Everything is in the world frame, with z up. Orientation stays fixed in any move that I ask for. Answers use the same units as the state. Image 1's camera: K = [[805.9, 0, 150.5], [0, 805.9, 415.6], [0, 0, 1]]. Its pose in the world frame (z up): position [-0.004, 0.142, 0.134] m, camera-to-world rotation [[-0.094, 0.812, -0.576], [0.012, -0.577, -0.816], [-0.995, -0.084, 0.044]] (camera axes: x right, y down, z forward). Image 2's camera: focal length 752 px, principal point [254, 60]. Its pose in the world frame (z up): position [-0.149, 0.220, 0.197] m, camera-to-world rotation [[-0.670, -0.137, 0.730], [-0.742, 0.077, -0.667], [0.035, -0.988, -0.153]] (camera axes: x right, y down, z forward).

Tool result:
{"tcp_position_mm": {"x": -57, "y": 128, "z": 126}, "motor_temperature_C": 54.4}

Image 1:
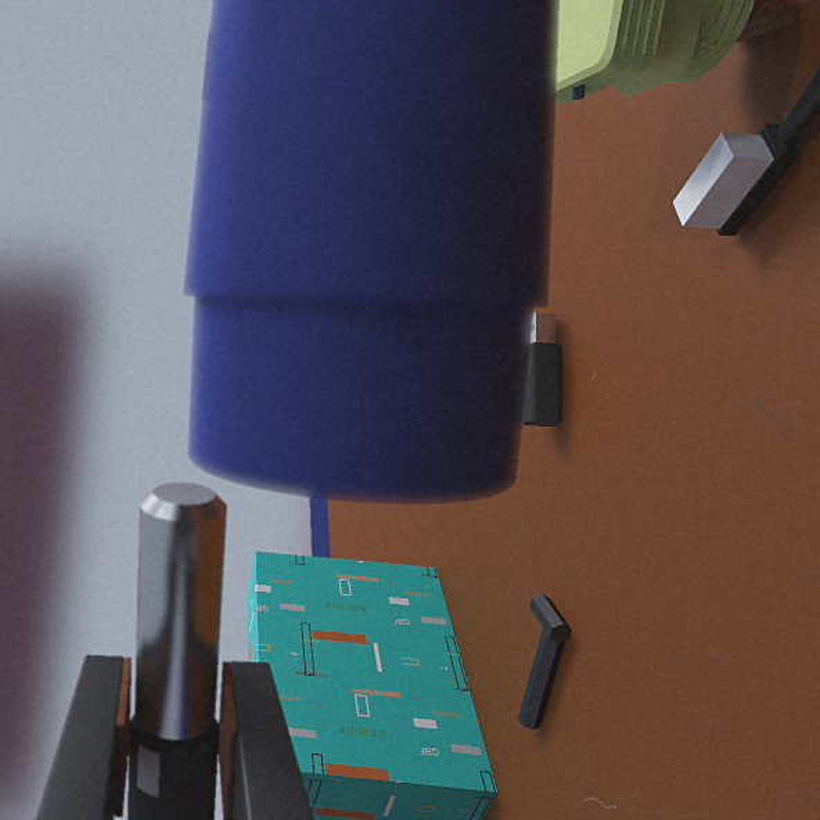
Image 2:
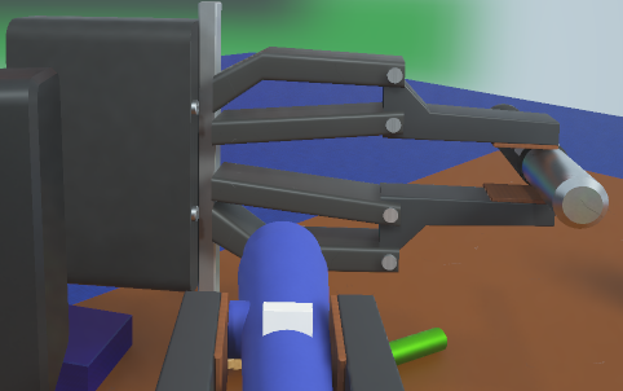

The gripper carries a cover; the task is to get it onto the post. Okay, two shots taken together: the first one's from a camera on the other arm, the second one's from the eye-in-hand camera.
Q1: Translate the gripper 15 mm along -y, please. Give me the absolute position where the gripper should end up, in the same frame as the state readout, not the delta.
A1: {"x": -57, "y": 113, "z": 126}
